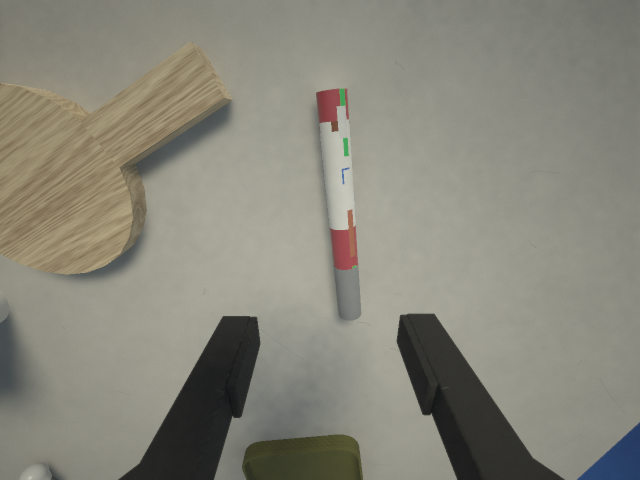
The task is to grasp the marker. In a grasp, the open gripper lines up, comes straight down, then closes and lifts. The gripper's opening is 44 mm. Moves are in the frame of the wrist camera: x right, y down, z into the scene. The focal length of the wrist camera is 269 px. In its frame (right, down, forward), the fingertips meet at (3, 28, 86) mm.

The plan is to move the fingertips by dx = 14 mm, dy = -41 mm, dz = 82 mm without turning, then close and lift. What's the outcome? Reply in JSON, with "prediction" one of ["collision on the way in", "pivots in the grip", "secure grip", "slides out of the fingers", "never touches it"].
{"prediction": "secure grip"}

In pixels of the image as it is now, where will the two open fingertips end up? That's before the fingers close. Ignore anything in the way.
(311, 219) and (382, 218)
